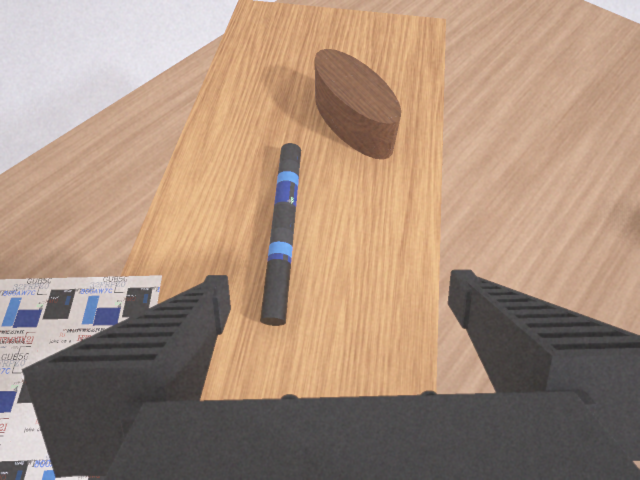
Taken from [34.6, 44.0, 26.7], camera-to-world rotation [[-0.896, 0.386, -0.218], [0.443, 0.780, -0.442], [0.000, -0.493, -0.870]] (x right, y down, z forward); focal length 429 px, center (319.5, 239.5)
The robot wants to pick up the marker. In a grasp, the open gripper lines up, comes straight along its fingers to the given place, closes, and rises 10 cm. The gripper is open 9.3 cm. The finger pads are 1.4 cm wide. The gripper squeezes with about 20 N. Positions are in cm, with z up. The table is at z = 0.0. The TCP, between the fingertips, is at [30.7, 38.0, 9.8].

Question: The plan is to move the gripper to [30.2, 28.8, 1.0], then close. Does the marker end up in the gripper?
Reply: Yes
